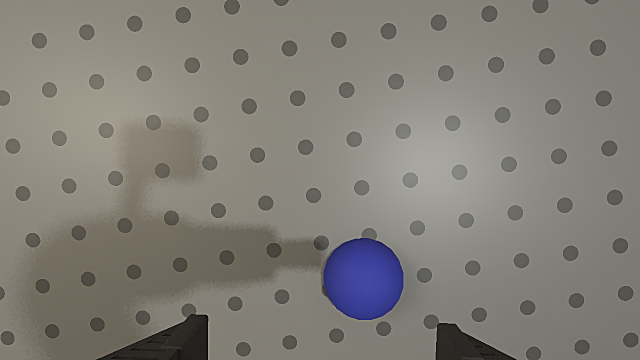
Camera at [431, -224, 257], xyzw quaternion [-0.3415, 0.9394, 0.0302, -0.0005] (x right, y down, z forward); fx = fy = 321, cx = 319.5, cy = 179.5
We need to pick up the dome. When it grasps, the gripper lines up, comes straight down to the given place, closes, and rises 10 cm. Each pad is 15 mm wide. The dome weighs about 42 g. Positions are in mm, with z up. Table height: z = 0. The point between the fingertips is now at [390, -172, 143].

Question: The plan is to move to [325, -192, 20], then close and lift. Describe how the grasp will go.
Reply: A finger hits the dome on the way in.
